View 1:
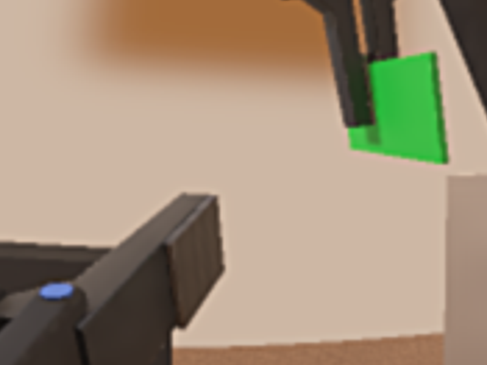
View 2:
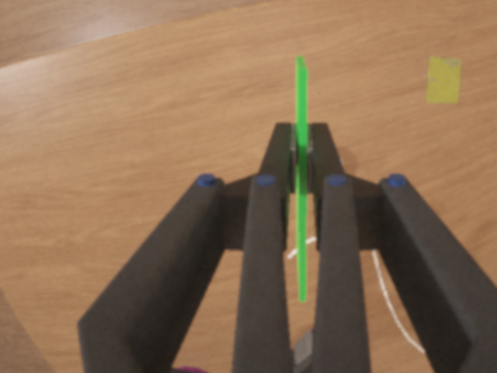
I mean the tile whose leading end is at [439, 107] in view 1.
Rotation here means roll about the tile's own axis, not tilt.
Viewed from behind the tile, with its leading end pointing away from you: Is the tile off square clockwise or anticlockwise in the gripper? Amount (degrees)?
2.3 deg anticlockwise
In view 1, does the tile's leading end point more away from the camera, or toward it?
toward
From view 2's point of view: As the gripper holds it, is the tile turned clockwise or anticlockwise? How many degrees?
2.3 deg anticlockwise
